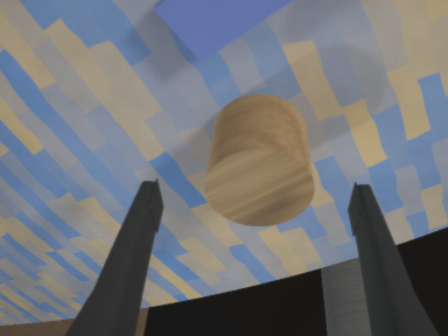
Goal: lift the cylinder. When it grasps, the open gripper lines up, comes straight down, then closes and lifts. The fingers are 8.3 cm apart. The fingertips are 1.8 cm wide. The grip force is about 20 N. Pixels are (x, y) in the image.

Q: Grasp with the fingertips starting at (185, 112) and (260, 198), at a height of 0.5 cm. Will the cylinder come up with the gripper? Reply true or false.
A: false
